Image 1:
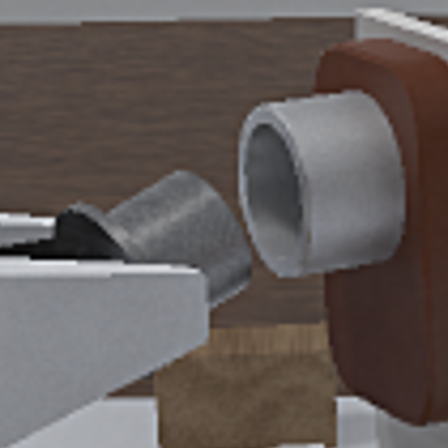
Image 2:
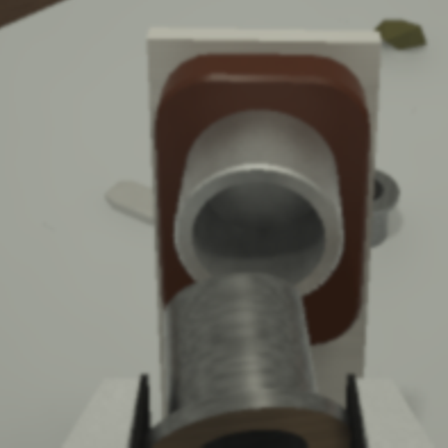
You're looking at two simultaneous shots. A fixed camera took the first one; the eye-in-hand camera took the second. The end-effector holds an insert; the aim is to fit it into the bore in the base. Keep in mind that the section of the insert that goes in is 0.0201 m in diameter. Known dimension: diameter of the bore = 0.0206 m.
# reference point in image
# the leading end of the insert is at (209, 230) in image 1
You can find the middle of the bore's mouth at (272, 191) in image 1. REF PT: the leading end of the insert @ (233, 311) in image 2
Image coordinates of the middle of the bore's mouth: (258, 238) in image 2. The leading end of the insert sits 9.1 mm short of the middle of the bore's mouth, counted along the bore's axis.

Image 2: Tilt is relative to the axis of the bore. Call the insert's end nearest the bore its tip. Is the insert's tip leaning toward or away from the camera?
It's leaning toward the camera.
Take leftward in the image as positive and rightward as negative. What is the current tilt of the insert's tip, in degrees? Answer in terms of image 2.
10°
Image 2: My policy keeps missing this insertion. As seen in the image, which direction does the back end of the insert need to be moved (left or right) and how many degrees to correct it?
Left, 10 degrees
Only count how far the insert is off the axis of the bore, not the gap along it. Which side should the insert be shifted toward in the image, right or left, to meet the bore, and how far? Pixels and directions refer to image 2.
Right, 3.2 mm
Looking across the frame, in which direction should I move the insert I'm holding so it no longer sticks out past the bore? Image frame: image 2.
To the right.
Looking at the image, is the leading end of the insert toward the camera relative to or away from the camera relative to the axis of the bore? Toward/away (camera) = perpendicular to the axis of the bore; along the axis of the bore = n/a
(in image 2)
Away
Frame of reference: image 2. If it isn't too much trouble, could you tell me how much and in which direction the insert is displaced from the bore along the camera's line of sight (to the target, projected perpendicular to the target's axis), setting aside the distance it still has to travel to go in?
5.4 mm away from the camera
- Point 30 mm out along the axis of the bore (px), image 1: (84, 221)
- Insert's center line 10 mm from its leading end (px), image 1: (156, 262)
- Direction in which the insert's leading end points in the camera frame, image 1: [0.78, -0.46, 0.43]
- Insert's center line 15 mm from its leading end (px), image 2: (245, 423)
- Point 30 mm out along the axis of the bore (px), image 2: (252, 411)
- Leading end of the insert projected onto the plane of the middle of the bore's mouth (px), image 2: (236, 266)
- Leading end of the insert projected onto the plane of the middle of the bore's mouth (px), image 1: (265, 221)
